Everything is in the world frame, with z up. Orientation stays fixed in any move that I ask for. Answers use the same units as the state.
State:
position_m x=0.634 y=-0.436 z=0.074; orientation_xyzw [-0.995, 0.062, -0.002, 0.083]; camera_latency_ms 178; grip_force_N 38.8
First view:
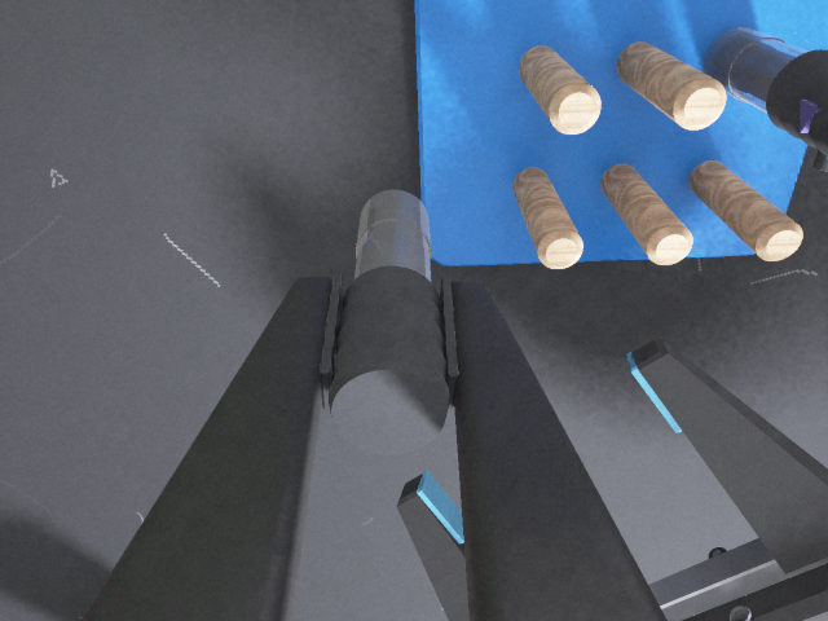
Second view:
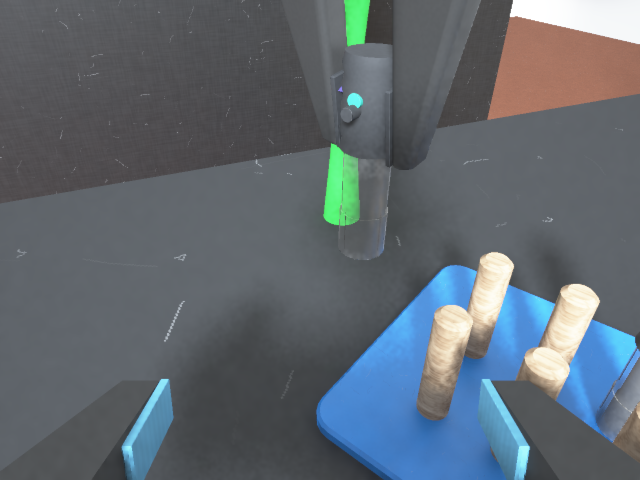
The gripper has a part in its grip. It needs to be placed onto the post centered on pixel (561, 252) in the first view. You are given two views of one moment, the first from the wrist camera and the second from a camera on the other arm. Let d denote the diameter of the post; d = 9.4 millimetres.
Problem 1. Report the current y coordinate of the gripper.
-0.436
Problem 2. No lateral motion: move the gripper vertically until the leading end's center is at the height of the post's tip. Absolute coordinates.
x=0.634 y=-0.436 z=0.074
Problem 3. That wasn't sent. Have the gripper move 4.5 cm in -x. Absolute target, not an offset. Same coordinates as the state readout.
x=0.589 y=-0.436 z=0.074
